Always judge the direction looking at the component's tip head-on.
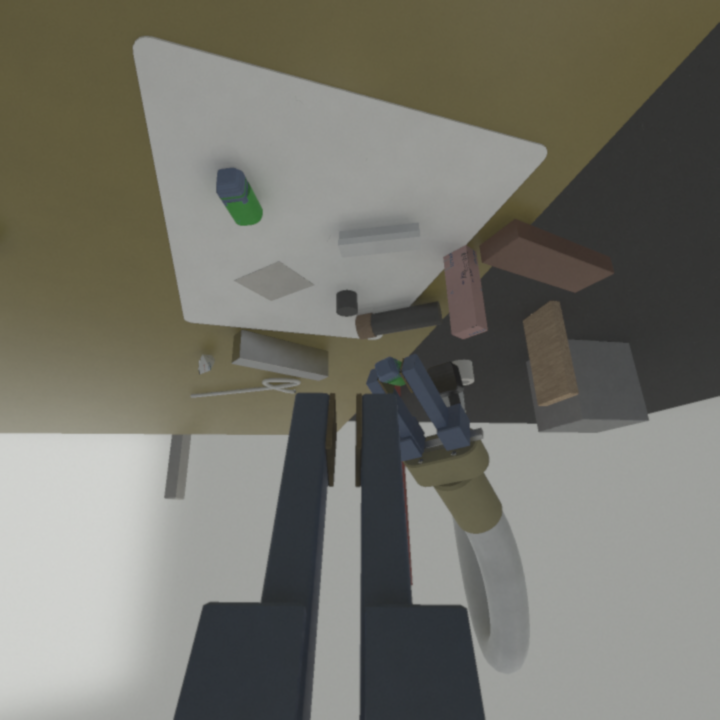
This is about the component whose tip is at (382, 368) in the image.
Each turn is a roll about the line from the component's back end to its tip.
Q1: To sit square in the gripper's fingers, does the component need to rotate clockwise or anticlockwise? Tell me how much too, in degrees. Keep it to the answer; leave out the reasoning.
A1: 6° clockwise

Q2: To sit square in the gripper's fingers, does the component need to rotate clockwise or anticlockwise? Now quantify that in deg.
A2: 6° clockwise

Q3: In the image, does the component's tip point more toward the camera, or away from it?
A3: Toward
